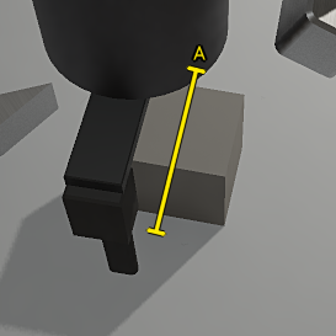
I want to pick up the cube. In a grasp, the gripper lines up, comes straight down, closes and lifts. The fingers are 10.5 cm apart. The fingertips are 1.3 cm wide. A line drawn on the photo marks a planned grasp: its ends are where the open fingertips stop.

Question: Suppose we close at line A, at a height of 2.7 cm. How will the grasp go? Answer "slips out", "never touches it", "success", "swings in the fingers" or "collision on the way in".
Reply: success
